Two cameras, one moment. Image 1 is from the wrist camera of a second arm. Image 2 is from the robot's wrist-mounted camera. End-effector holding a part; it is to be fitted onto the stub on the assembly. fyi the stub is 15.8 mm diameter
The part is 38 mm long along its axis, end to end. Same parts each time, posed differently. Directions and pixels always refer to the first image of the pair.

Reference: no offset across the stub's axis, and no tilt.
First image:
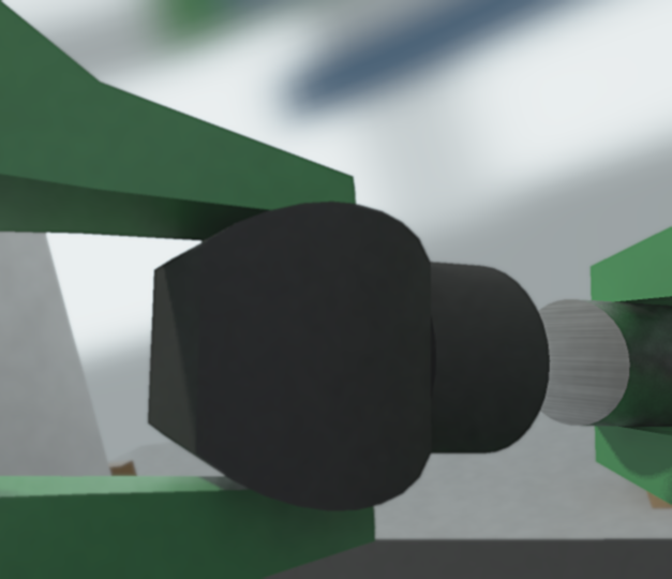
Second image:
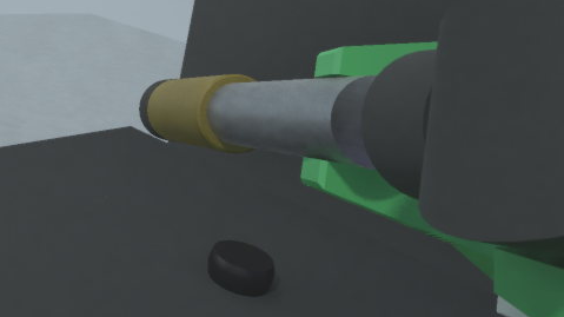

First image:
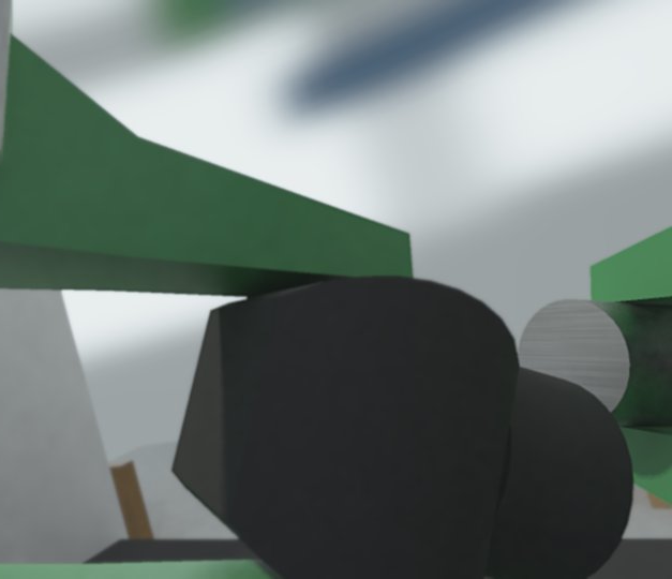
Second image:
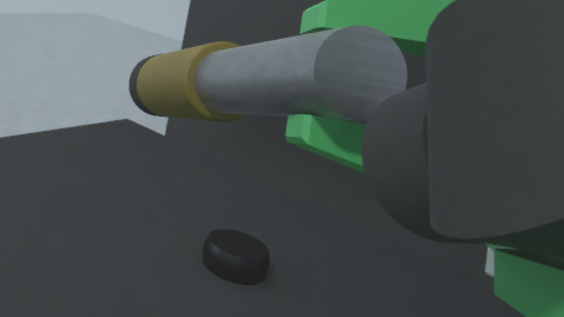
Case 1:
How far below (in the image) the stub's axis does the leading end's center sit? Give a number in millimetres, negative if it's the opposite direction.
+13.4
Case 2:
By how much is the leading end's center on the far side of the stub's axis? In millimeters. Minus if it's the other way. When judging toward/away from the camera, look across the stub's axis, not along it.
-4.8
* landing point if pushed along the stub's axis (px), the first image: (618, 476)

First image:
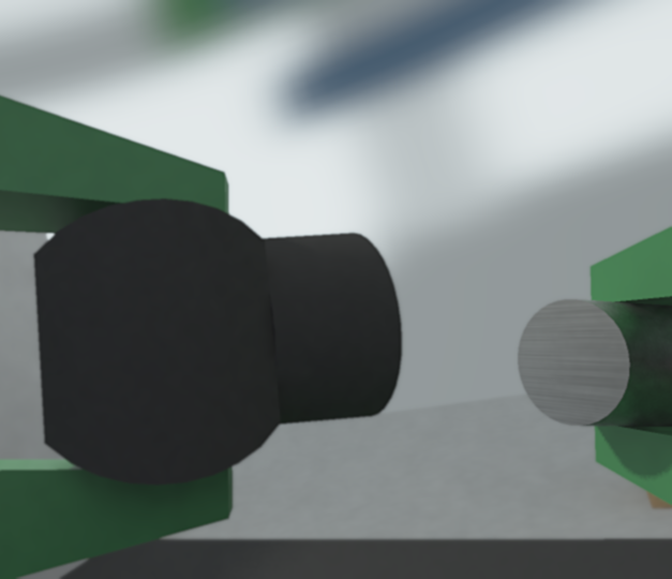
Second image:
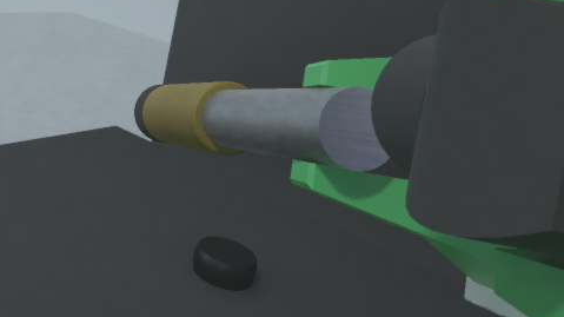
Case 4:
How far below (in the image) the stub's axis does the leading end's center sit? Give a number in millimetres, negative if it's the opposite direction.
-3.5
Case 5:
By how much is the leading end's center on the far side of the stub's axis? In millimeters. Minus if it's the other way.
+3.9
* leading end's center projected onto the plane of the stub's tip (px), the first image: (541, 332)

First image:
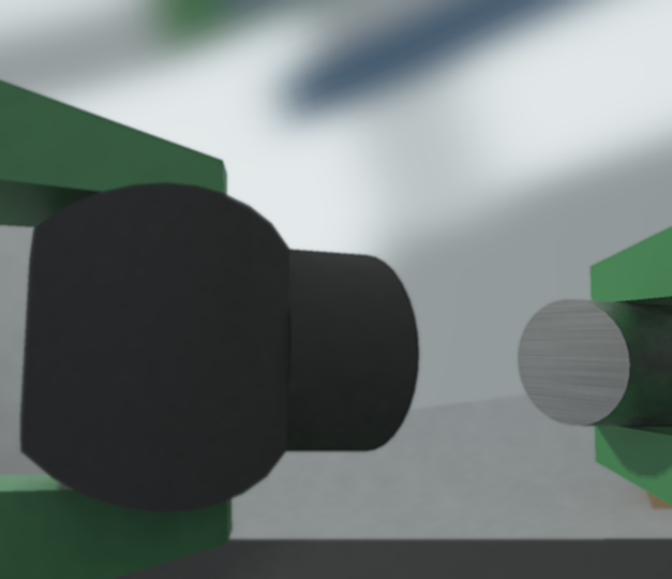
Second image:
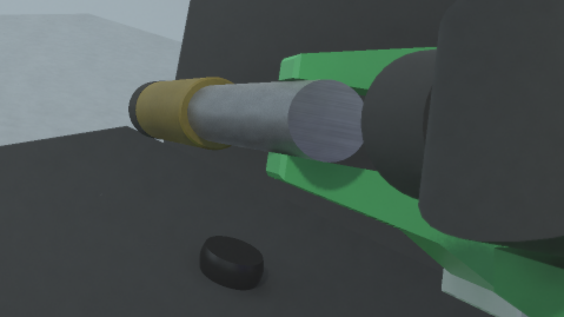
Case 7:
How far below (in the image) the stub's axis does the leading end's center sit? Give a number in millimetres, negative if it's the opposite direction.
-0.2
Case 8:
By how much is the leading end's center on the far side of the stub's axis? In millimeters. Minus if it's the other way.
+0.1
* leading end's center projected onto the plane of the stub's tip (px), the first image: (567, 359)
